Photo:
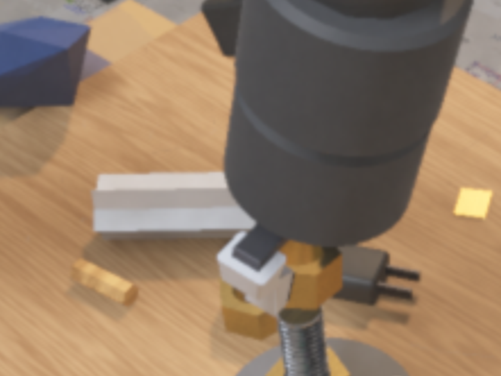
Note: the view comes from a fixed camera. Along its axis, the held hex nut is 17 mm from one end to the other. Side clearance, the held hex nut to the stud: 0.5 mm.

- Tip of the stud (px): x=299, y=309
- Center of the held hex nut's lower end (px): x=296, y=285
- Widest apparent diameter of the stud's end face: 44 px
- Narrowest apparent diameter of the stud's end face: 30 px
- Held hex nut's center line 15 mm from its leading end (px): x=296, y=255
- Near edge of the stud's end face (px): x=301, y=324
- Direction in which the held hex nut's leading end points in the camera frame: [-0.04, 0.78, 0.63]
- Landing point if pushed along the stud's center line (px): x=299, y=309
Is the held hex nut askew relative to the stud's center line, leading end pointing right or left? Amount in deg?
Left, 6°
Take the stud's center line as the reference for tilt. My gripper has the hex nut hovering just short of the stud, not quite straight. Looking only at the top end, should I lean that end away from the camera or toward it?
Toward the camera.
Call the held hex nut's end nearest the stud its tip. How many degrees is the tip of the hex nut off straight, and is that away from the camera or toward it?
8°, toward the camera
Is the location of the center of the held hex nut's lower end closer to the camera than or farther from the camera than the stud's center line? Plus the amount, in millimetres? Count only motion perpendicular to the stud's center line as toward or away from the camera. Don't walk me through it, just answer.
0.0 mm
